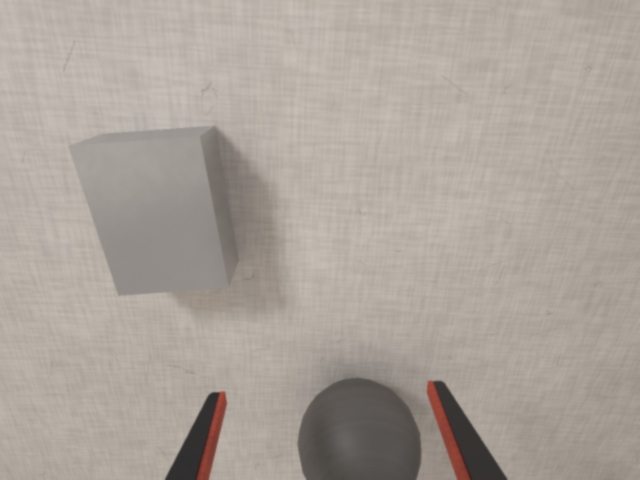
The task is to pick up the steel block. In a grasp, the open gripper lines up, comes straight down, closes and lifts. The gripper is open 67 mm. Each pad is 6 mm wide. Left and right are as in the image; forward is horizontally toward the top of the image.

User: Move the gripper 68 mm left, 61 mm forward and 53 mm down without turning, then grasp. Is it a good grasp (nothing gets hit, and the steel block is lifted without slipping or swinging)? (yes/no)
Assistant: yes

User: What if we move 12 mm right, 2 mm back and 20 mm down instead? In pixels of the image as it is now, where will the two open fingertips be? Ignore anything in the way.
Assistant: (268, 358) and (443, 349)
